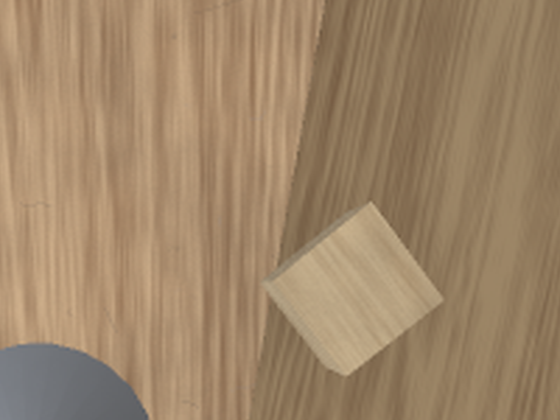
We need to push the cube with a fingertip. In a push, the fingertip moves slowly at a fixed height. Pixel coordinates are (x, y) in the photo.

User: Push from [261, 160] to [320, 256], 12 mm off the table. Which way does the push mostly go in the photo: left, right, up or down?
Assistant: down

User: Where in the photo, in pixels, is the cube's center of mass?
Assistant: [346, 290]

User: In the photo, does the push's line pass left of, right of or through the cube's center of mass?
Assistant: Through it

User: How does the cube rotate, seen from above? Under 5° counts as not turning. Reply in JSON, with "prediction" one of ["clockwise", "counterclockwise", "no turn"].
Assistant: {"prediction": "no turn"}
